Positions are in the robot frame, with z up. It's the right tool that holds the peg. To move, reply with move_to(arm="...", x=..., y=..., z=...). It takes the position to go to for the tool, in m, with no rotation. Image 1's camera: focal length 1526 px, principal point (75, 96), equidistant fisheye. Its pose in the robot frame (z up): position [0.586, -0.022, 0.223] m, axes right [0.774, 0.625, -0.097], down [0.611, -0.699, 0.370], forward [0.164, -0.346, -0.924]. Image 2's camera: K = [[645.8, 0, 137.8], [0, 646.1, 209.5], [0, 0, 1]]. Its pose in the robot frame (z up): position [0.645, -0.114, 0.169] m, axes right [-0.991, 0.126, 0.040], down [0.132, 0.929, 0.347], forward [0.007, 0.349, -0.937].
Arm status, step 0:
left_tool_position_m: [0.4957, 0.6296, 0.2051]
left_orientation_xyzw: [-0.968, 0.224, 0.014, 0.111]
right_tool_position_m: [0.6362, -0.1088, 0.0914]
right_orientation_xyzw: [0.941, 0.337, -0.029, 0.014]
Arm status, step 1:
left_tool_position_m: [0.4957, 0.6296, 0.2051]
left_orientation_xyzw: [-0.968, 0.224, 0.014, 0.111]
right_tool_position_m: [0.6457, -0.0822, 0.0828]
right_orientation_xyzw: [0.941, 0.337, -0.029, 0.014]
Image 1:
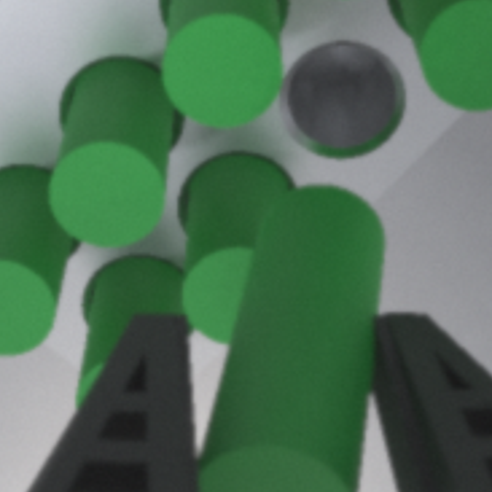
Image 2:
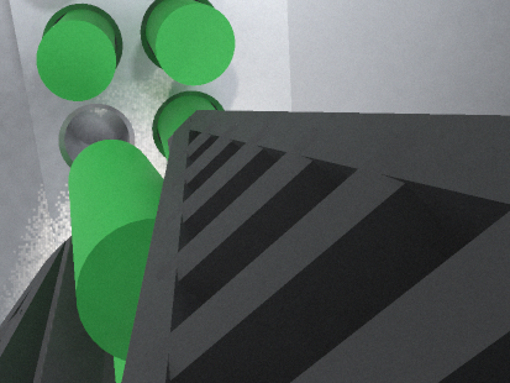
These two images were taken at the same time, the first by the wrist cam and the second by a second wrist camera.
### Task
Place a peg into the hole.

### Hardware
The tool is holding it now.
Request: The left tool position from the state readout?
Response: [0.4957, 0.6296, 0.2051]
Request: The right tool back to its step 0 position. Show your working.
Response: Now at [0.6457, -0.0822, 0.0828]
Move by [-0.0095, -0.0266, 0.0086]
x: 0.6457 - 0.0095 = 0.6362
y: -0.0822 - 0.0266 = -0.1088
z: 0.0828 + 0.0086 = 0.0914
Final answer: move_to(arm="right", x=0.6362, y=-0.1088, z=0.0914)
